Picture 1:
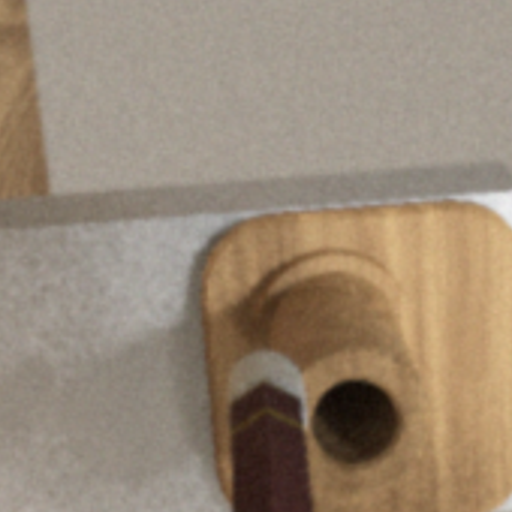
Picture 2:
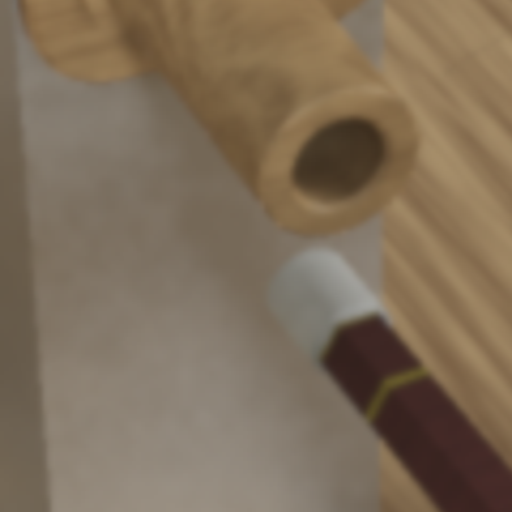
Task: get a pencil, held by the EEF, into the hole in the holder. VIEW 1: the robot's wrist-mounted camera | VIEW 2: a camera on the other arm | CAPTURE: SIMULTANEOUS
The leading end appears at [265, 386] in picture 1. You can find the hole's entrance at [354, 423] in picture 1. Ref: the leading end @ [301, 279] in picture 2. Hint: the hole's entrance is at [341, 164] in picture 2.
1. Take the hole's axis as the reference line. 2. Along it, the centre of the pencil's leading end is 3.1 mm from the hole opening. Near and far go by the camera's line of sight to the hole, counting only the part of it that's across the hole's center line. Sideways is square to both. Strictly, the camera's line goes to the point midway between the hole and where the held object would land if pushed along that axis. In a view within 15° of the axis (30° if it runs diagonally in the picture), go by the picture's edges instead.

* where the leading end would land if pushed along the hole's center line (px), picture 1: [264, 379]

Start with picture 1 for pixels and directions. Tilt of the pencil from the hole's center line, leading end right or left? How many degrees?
right, 1°
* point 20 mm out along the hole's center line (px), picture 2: [437, 283]
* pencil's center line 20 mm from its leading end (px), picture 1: [269, 448]
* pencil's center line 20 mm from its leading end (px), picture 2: [403, 402]

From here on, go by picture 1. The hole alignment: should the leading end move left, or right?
right

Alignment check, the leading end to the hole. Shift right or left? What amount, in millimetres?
right, 9 mm

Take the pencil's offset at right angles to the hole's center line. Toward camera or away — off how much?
7 mm toward the camera.

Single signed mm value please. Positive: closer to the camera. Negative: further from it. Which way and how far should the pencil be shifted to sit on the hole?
-7
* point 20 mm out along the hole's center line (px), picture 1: [367, 478]
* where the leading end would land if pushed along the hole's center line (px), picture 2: [287, 261]
